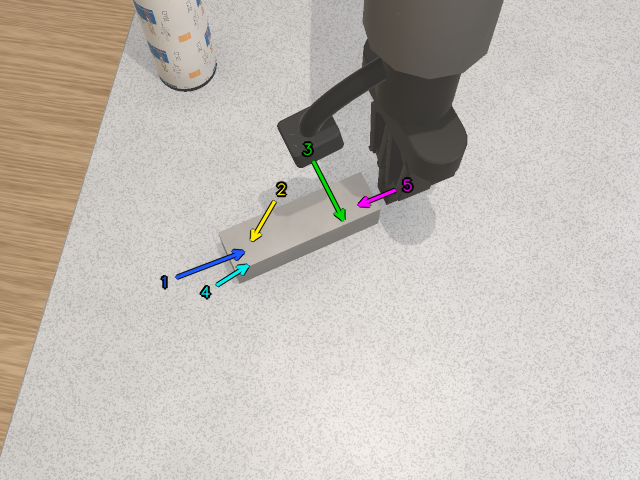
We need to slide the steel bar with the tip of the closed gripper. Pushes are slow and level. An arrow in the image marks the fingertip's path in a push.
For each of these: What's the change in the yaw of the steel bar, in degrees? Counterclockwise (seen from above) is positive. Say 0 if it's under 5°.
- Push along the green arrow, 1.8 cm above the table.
-30
